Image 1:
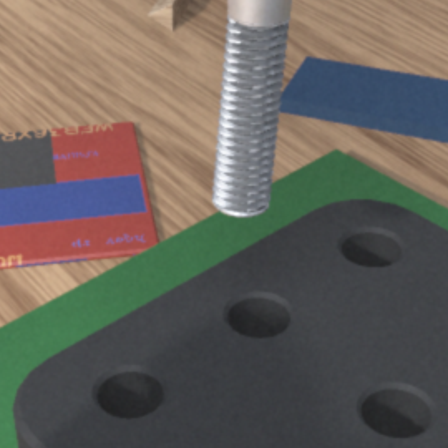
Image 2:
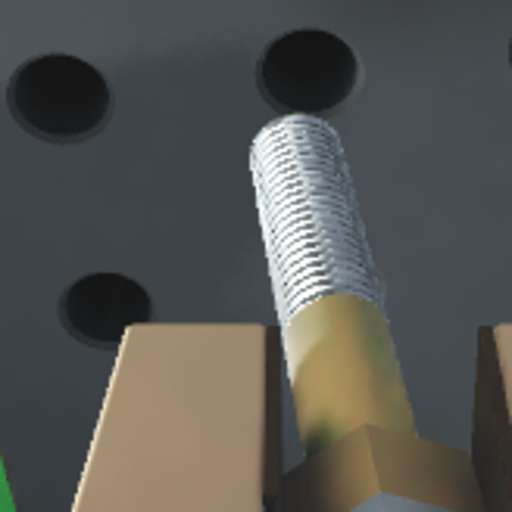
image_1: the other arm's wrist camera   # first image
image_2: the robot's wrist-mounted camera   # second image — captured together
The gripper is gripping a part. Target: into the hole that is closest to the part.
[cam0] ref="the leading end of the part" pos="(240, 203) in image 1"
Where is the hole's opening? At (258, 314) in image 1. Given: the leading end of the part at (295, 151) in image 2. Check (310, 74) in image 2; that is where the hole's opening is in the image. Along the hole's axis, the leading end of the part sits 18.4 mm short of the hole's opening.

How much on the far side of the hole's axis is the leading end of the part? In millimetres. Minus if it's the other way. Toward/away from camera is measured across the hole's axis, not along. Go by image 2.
-3

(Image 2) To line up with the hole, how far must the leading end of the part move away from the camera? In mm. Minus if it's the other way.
3

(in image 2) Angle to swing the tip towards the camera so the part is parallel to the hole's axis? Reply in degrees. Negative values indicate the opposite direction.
1.9

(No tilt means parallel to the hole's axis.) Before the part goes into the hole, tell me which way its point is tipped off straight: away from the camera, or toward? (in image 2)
Away

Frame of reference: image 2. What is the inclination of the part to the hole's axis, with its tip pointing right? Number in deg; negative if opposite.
-6.3
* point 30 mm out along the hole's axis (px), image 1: (264, 137)
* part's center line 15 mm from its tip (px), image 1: (250, 103)
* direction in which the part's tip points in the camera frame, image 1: [-0.03, 0.83, 0.56]
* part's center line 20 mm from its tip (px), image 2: (324, 283)
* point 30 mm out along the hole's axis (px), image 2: (312, 258)
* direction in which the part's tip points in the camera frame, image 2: [-0.11, -0.54, 0.83]
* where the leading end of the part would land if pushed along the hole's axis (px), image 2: (295, 47)
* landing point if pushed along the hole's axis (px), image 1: (238, 307)
